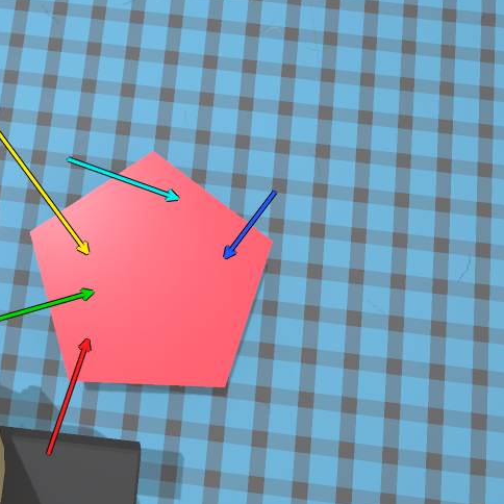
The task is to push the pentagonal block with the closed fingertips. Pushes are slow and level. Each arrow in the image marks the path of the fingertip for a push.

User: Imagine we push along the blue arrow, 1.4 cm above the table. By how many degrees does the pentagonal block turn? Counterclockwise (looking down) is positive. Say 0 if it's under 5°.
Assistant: -15
